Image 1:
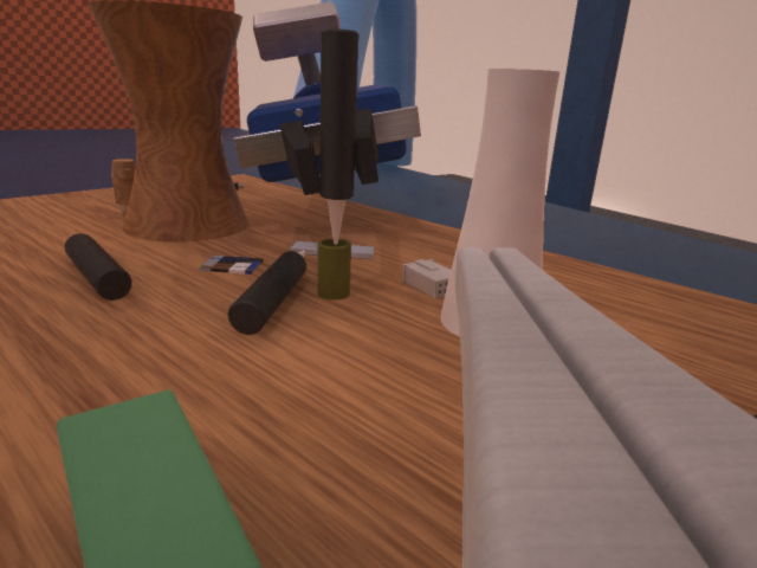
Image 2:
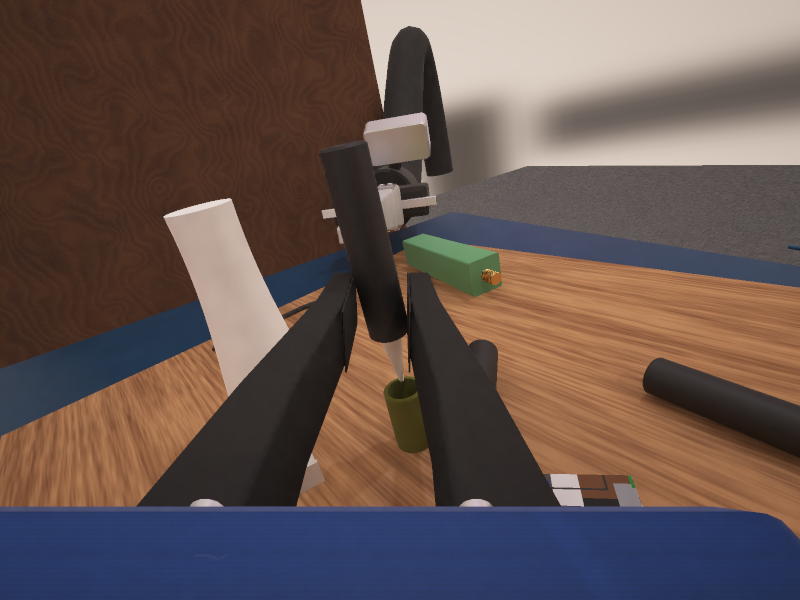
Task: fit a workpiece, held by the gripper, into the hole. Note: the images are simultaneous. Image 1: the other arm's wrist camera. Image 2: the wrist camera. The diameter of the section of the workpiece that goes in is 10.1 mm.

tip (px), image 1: [335, 243]
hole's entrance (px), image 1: [334, 242]
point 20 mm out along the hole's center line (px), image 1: [335, 205]
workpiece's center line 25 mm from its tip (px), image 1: [336, 195]
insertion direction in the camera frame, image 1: [-0.04, 0.93, 0.36]
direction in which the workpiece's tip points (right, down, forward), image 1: [-0.05, 0.93, 0.36]
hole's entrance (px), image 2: [403, 388]
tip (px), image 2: [401, 380]
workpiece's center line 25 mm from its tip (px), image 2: [389, 332]
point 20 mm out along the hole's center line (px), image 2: [393, 349]
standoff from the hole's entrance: 0.001 m
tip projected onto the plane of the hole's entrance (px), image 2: [402, 382]
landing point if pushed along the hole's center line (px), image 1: [335, 245]
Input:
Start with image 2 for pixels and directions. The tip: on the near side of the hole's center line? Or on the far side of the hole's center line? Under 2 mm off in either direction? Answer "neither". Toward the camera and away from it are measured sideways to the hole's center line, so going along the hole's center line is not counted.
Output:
far side
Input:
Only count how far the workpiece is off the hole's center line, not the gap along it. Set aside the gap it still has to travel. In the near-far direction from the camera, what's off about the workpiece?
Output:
It's too far from the camera.
